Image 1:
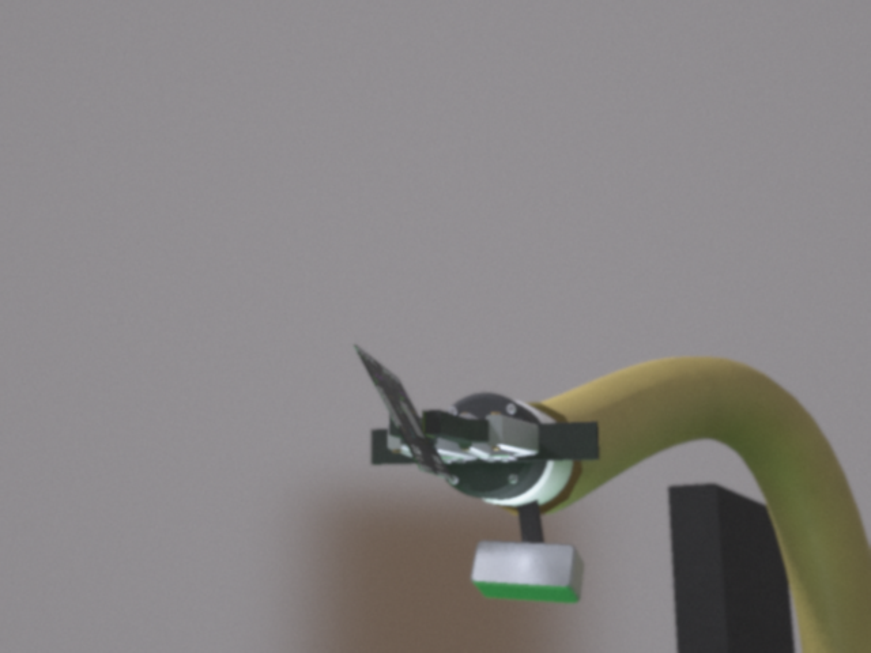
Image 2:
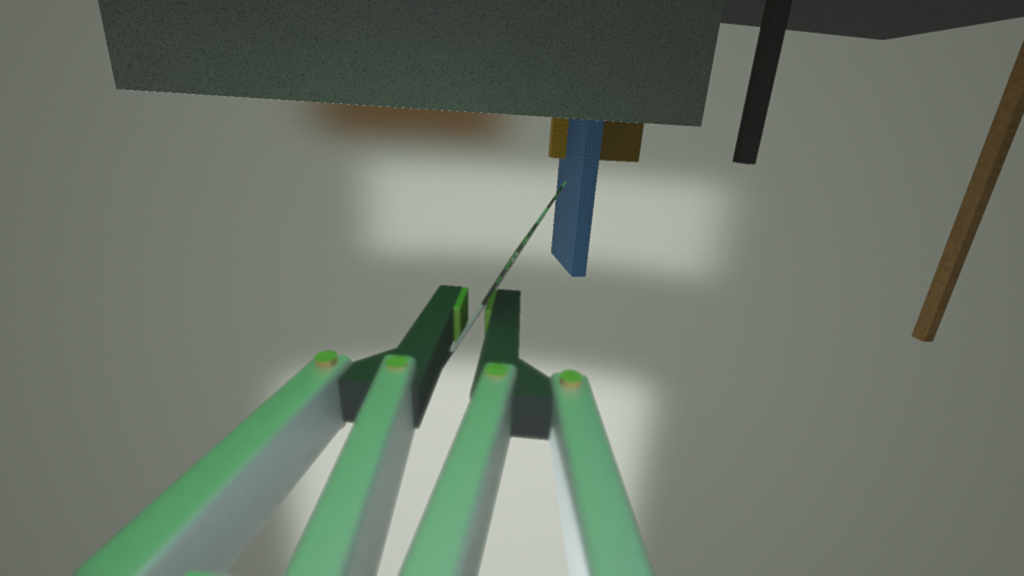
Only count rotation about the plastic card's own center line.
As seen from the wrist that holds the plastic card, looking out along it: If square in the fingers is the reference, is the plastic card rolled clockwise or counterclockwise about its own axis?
clockwise
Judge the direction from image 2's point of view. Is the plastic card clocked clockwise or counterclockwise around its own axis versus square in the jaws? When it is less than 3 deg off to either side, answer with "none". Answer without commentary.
clockwise
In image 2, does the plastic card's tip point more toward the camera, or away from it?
away
